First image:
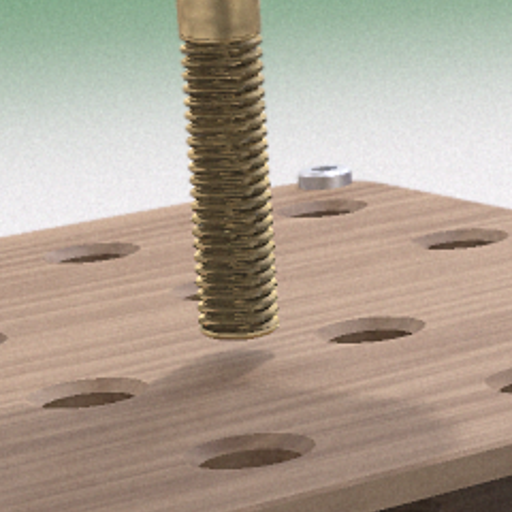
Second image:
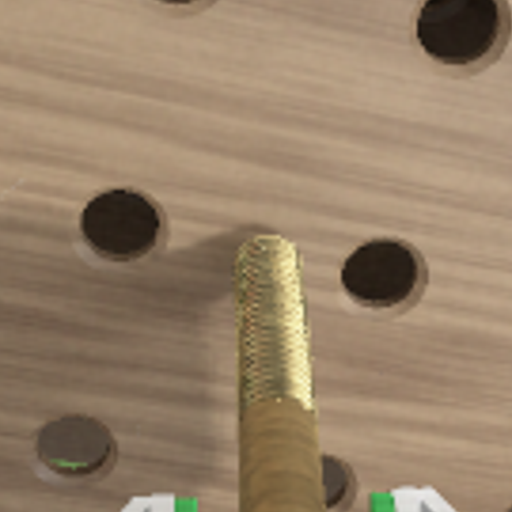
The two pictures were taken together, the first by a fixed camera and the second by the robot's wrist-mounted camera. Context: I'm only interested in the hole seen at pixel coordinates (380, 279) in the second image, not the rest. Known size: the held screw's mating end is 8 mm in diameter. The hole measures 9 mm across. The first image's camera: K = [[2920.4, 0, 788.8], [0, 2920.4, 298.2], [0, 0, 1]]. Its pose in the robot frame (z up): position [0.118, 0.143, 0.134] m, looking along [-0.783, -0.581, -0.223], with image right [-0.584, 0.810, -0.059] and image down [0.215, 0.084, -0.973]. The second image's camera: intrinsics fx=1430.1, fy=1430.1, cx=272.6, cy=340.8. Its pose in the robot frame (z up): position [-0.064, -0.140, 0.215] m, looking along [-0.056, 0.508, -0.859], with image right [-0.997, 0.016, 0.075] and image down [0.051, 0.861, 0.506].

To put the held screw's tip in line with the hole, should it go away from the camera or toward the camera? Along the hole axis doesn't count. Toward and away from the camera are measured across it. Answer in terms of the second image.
Away

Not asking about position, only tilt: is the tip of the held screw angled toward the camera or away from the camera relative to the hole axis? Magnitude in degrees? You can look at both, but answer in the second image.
Toward, 5°

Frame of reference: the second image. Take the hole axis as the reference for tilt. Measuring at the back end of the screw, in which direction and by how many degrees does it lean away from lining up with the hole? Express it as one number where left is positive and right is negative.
+3°

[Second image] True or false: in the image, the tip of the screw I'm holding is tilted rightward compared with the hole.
True

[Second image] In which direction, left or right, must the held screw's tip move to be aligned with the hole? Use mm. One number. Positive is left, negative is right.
-12.3

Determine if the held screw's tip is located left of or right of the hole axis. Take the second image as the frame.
Left
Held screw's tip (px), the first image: (239, 328)
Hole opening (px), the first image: (369, 329)
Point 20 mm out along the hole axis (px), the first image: (351, 133)
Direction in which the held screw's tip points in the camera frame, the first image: [0.00, 0.95, 0.31]
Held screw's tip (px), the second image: (267, 263)
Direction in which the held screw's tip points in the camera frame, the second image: [-0.04, -0.59, 0.81]
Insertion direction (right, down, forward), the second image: [-0.07, -0.51, 0.86]
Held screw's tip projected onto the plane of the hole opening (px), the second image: (266, 252)
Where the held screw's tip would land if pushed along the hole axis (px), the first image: (242, 356)

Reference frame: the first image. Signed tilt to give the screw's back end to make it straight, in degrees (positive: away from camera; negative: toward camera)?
+6°
